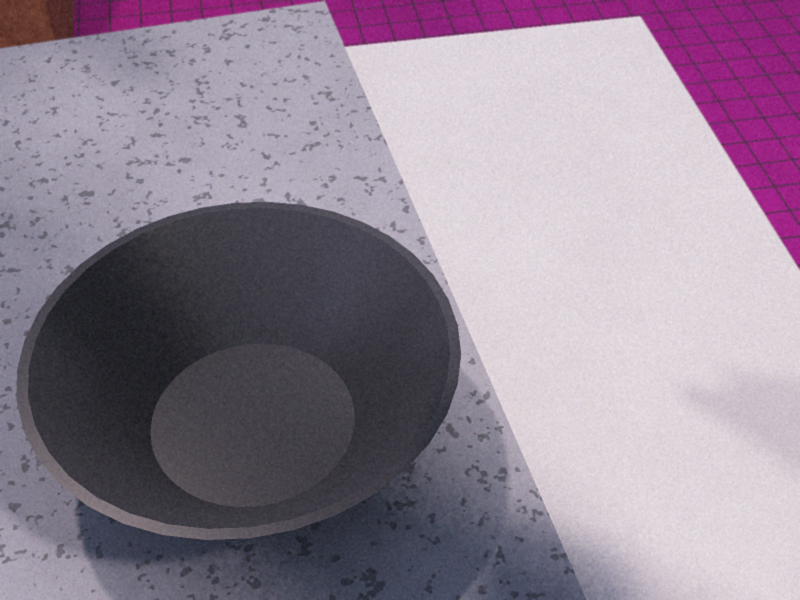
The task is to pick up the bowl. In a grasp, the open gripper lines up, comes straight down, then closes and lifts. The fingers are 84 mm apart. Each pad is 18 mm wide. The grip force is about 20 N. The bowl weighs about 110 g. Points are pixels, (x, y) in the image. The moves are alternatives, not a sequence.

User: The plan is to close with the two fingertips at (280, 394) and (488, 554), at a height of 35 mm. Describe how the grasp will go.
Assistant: It swings in the fingers, since they grip too far from its center of mass.

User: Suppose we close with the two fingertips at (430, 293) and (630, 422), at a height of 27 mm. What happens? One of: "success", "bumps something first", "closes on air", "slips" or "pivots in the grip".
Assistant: bumps something first
